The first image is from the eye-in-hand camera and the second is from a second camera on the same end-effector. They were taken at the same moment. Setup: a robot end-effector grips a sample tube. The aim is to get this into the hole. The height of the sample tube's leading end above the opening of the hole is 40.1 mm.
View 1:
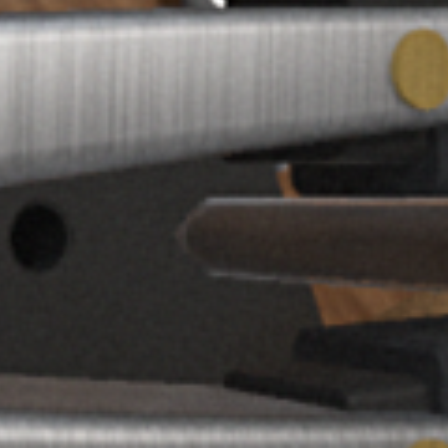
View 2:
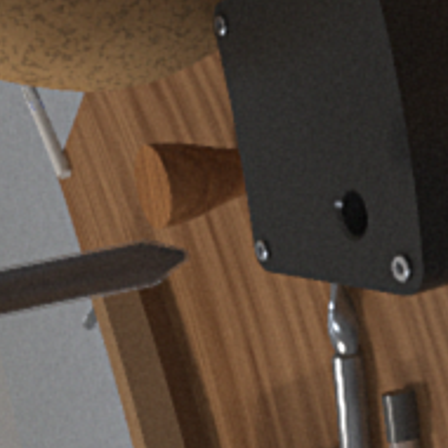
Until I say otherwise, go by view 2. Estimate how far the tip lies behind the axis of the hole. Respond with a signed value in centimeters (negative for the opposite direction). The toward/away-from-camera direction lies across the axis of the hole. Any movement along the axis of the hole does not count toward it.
0.1
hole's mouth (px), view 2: (351, 214)
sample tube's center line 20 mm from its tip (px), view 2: (89, 274)
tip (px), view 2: (186, 254)
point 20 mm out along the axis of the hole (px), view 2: (274, 230)
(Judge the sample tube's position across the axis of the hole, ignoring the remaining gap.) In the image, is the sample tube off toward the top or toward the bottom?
Bottom
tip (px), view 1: (182, 235)
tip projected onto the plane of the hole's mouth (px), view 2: (350, 220)
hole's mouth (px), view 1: (41, 239)
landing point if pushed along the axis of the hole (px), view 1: (41, 229)
